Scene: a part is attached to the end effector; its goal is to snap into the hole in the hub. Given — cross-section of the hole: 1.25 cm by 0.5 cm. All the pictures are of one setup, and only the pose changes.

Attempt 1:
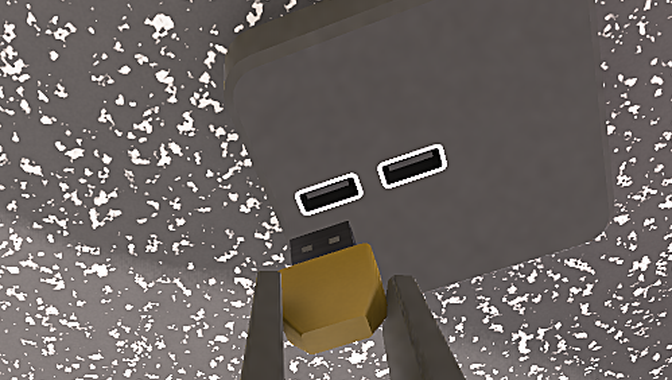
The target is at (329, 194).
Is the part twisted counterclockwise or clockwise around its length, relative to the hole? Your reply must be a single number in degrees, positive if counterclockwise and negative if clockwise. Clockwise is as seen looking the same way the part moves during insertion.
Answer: -1
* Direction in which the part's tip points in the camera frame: [-0.03, -0.55, 0.83]
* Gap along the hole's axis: 22.5 mm

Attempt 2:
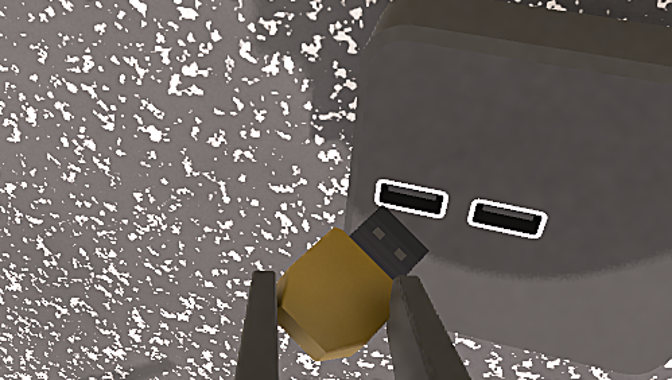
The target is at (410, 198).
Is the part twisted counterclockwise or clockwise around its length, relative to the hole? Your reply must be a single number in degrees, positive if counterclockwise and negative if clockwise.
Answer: -26
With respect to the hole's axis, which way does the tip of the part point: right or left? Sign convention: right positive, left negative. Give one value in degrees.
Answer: 20
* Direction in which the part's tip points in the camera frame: [0.62, -0.57, 0.53]
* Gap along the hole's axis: 14.1 mm

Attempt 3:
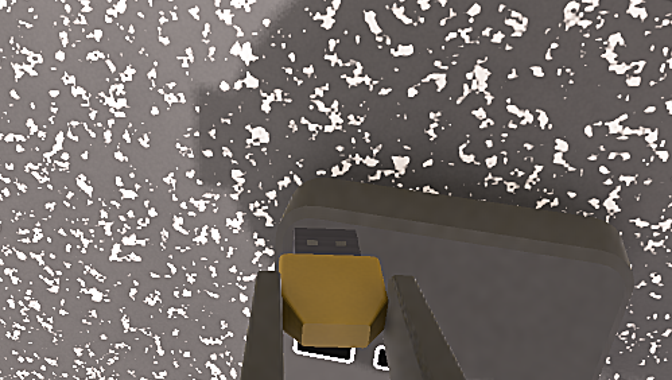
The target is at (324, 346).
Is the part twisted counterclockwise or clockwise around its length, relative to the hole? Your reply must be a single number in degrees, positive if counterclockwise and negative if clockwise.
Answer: 1
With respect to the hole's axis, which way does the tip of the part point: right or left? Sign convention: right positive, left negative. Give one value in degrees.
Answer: -13
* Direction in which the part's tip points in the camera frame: [-0.01, -0.56, 0.83]
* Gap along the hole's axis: 10.7 mm

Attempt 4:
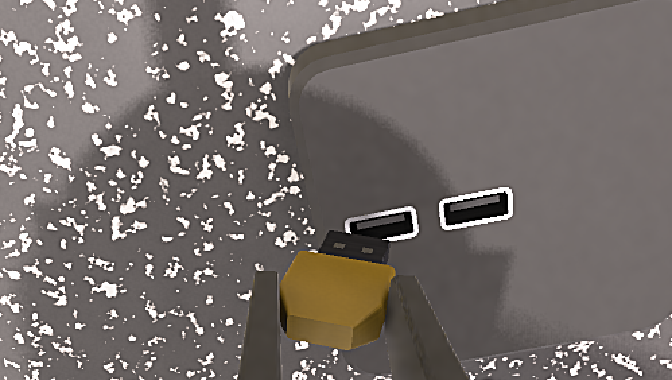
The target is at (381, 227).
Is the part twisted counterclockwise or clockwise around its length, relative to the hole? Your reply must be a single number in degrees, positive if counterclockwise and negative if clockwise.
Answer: -15
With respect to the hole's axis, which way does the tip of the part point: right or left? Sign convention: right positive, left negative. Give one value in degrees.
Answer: 16
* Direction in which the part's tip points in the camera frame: [0.29, -0.50, 0.82]
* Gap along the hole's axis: 7.5 mm

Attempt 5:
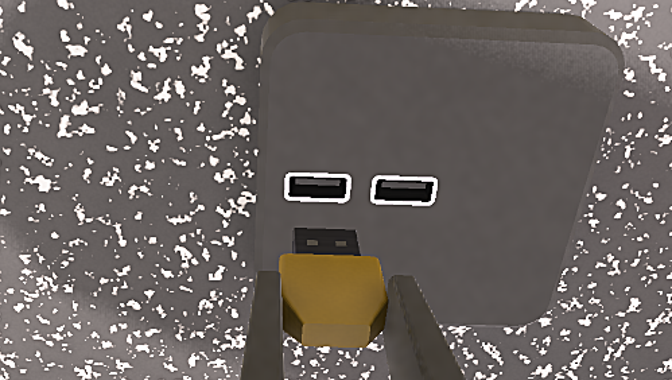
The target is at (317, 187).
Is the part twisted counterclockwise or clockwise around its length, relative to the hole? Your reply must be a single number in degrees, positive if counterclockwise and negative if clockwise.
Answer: 0
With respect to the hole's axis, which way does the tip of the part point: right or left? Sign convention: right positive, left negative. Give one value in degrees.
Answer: 0
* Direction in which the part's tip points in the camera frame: [-0.01, -0.56, 0.83]
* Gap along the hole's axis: 22.1 mm

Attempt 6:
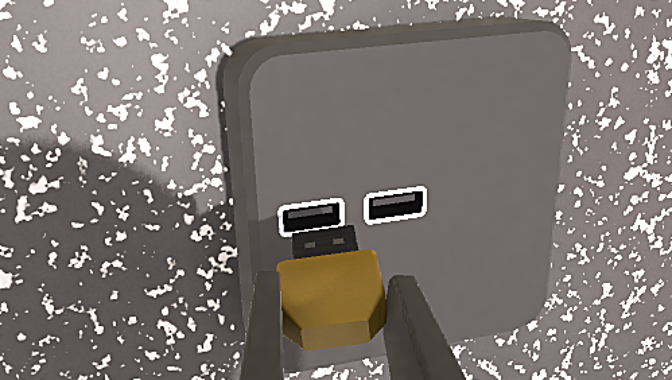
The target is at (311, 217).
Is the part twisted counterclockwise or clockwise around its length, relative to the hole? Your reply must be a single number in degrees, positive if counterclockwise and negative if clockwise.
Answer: 7
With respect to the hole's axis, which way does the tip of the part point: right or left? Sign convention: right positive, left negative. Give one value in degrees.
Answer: 15
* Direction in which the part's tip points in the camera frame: [-0.01, -0.56, 0.83]
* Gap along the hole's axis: 12.7 mm

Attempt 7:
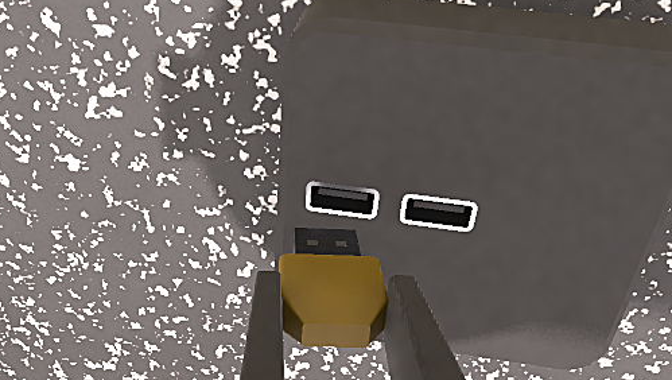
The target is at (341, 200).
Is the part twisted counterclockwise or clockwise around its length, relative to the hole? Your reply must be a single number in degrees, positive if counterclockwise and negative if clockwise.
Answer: 0
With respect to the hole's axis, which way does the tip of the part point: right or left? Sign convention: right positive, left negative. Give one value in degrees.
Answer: -10
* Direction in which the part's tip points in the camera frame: [-0.01, -0.56, 0.83]
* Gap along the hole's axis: 8.3 mm

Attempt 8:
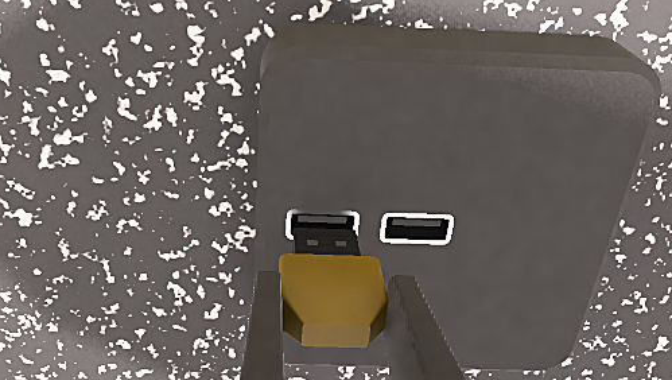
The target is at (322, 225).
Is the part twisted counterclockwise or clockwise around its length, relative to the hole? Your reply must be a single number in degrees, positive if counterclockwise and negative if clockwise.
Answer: 0
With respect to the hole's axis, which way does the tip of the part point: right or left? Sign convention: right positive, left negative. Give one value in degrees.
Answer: 0
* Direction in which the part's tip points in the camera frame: [-0.01, -0.56, 0.83]
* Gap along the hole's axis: 5.1 mm
